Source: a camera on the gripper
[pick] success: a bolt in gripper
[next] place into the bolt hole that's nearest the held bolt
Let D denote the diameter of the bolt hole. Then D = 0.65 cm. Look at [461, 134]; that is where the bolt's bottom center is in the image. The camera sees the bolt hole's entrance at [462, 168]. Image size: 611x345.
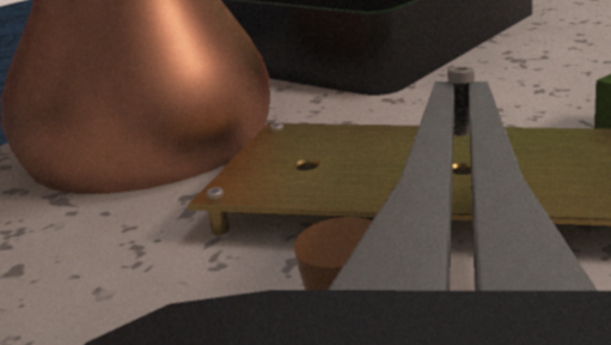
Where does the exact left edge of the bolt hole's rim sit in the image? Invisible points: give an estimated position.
[451, 169]

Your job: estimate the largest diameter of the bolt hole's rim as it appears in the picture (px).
22 px

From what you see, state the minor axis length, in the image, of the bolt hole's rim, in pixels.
10 px

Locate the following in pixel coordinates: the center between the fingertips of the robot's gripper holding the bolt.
[461, 91]

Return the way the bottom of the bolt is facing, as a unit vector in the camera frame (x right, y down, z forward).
[0.02, 0.98, 0.20]

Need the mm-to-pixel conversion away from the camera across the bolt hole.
1.5

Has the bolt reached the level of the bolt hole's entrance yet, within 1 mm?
no

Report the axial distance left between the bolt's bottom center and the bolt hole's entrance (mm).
10.3 mm

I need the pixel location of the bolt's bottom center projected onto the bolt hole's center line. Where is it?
[461, 136]

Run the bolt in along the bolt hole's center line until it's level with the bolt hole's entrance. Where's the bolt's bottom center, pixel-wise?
[462, 166]

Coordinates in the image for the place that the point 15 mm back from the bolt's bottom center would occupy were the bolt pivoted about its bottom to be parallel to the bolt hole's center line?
[460, 86]

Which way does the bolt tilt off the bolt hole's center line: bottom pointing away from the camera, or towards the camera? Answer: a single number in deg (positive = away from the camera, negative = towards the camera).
-7

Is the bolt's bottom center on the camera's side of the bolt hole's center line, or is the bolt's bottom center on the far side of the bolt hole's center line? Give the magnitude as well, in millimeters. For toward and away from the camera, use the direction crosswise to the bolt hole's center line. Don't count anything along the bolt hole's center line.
far side, 1.6 mm

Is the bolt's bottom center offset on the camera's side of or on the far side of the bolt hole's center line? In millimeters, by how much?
far side, 1.6 mm
